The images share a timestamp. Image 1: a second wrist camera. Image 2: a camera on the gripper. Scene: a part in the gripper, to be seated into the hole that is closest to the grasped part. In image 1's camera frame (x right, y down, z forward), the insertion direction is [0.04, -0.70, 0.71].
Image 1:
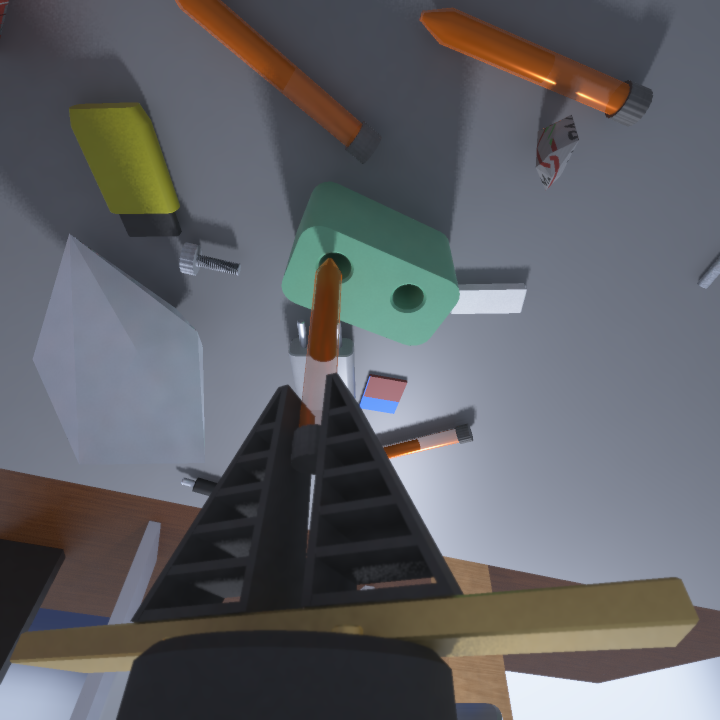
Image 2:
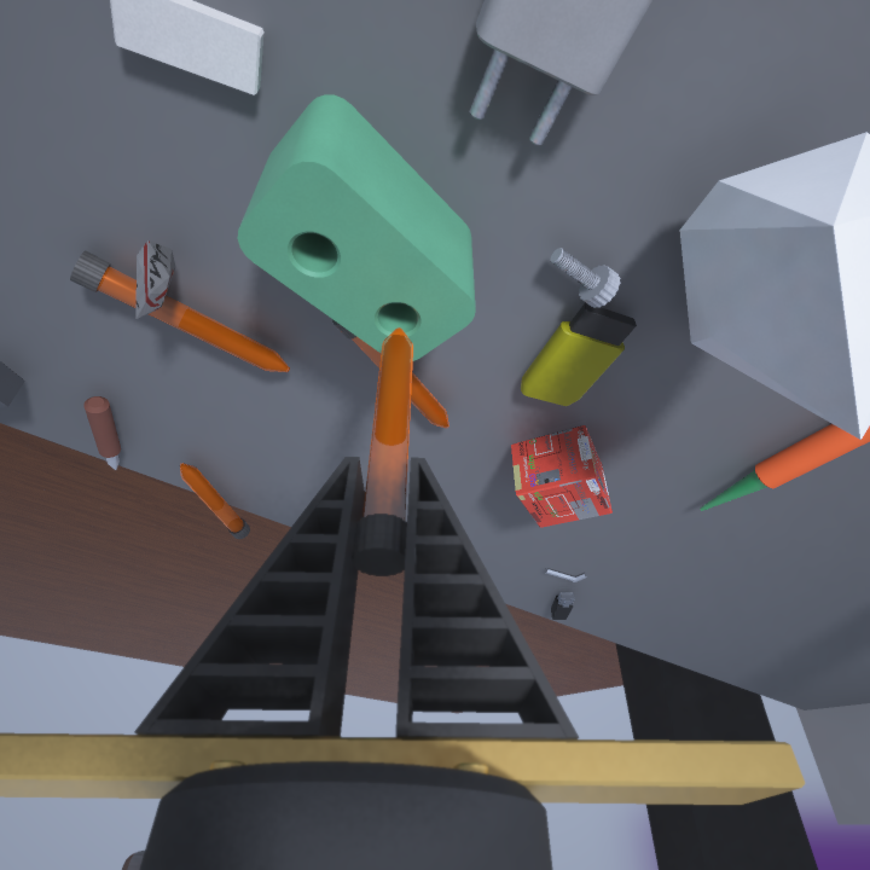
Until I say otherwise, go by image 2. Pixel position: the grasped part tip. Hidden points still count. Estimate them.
[399, 330]
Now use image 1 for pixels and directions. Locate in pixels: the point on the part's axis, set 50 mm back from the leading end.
[321, 362]
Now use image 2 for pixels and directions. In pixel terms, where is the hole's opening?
[397, 320]
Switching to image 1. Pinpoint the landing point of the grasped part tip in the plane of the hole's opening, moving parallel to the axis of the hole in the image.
[329, 260]
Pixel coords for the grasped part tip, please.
[329, 260]
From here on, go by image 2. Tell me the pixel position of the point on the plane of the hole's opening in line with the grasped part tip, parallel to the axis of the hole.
[399, 330]
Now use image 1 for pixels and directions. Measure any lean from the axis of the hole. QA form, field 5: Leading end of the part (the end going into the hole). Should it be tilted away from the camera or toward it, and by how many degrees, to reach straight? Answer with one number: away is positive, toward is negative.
6°
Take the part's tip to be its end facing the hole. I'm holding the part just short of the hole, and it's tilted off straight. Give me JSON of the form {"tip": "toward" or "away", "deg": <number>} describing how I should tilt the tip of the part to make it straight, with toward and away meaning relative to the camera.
{"tip": "away", "deg": 6}
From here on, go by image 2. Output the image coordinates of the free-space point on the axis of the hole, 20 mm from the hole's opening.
[394, 365]
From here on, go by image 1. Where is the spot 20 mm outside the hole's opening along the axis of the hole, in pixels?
[330, 299]
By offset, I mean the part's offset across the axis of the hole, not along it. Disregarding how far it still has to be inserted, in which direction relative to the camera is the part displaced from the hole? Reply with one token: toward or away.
toward
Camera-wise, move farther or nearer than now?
Farther
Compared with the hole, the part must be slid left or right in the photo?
Right
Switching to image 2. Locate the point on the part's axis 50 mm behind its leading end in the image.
[389, 445]
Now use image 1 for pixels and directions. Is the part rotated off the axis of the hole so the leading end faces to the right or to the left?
left
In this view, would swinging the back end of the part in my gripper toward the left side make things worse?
No
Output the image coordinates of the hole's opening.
[334, 268]
